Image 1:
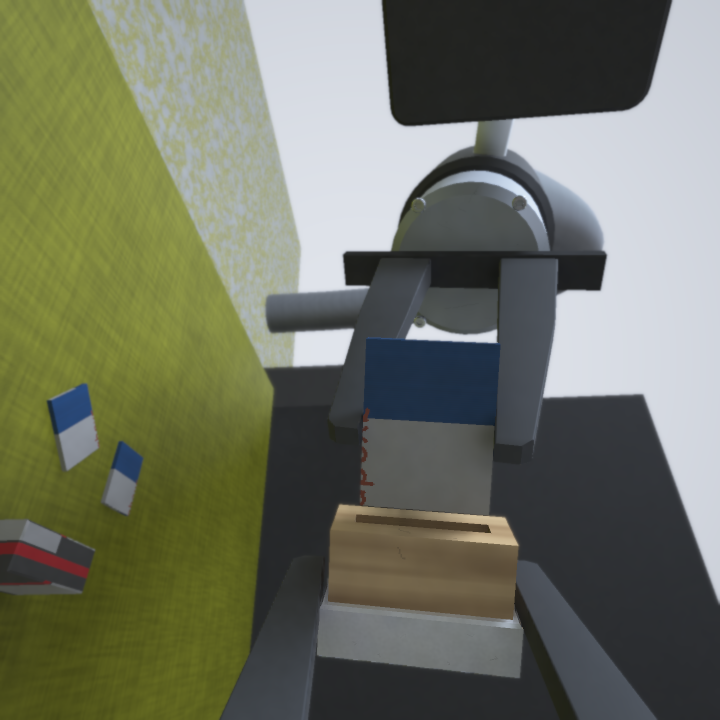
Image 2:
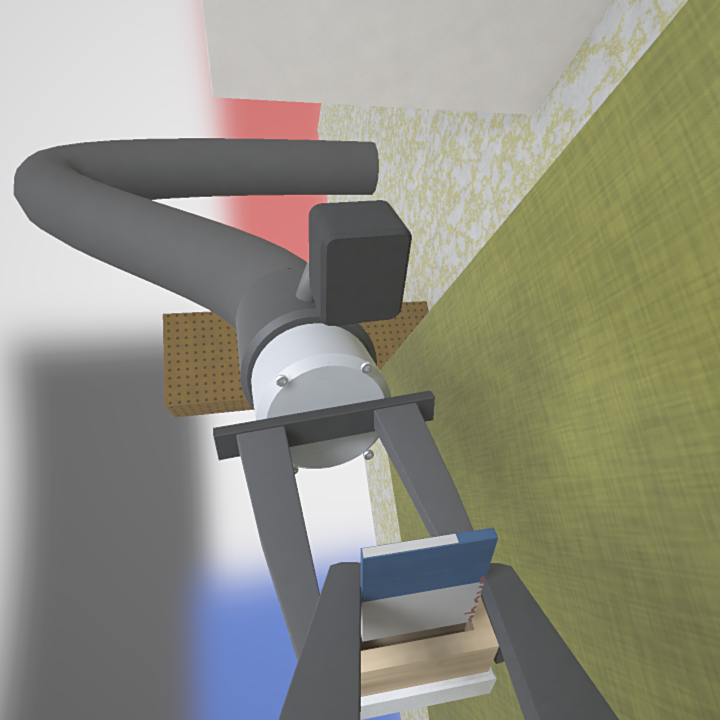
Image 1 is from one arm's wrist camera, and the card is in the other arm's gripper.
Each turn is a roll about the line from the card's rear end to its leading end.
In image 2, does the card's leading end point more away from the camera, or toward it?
Away
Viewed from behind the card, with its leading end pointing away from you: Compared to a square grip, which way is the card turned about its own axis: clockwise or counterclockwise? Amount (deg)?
10° counterclockwise
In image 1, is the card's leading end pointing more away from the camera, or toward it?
Away
